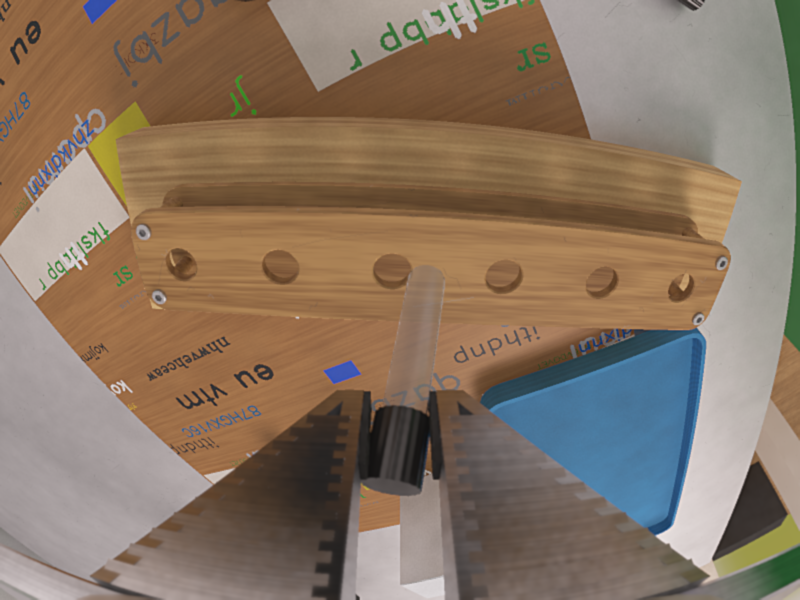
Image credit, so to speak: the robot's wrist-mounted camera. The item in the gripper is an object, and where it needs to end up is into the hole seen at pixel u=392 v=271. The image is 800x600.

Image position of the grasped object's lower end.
x=427, y=276
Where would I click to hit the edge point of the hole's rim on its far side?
x=393, y=288
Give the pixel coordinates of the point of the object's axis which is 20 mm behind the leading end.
x=414, y=351
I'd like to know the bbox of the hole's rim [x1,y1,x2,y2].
[372, 254, 411, 288]
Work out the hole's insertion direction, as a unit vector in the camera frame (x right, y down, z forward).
[0.00, -0.54, 0.84]
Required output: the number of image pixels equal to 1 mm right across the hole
3.8
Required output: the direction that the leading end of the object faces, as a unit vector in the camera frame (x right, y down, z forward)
[0.16, -0.76, 0.63]
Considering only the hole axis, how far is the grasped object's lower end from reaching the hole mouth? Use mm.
15 mm
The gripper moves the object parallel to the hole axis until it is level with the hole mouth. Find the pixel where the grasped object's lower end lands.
x=424, y=247
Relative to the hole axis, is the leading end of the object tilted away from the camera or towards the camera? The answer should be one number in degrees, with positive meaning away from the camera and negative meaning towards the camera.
-17
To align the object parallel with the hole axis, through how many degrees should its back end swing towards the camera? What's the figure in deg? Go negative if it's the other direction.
+17
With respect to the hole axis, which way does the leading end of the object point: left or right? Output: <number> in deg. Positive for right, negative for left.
+10
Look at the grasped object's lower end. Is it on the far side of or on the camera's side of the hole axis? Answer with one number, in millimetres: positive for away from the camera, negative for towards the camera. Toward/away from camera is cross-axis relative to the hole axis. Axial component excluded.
-7
